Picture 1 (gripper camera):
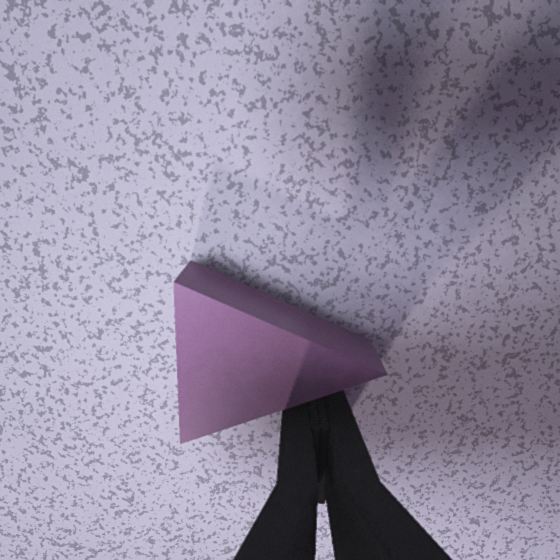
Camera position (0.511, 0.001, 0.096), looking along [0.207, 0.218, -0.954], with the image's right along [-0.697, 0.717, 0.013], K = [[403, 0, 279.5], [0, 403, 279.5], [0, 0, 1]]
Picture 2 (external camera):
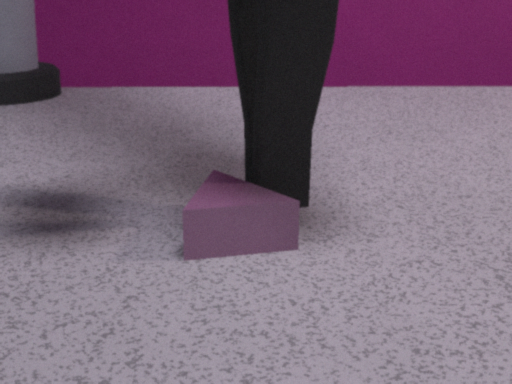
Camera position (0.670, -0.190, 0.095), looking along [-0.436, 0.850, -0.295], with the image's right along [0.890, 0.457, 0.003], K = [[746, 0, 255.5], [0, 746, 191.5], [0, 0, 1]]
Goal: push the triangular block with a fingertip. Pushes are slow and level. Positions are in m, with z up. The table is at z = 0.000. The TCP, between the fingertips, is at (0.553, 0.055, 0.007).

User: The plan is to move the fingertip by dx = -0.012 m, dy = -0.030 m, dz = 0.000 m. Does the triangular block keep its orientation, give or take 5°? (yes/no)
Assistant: no

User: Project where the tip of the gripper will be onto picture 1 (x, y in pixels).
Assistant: (261, 317)
